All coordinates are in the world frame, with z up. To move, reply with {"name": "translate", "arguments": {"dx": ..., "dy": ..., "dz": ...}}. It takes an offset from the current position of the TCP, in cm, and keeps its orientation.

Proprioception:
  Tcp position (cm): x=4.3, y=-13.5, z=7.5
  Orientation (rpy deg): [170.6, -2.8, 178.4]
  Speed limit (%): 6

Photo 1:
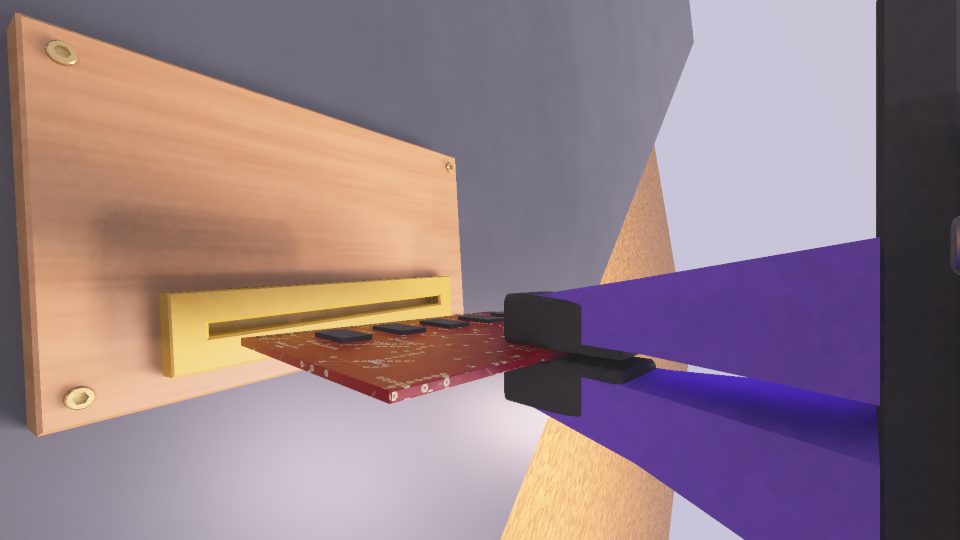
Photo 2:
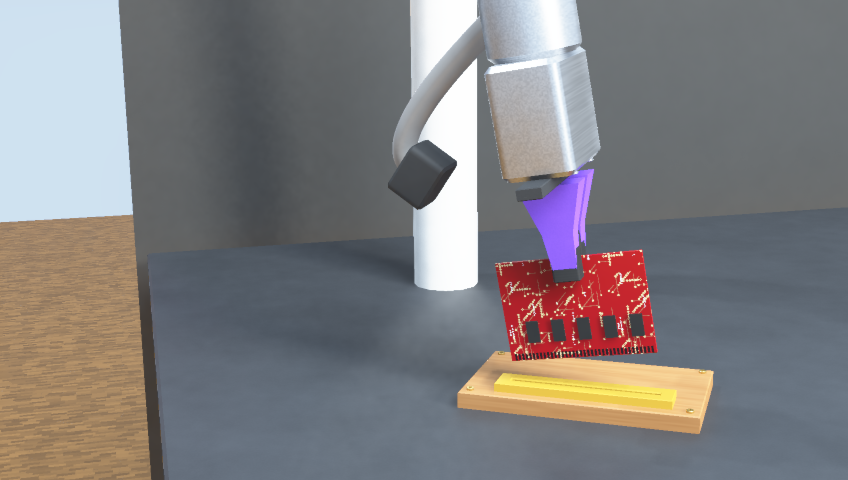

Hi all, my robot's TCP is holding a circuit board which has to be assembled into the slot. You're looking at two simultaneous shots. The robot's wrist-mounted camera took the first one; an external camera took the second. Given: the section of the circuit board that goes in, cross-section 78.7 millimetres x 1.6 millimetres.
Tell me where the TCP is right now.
x=4.3, y=-13.5, z=7.5
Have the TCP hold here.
{"name": "translate", "arguments": {"dx": 0.0, "dy": 0.0, "dz": 0.0}}
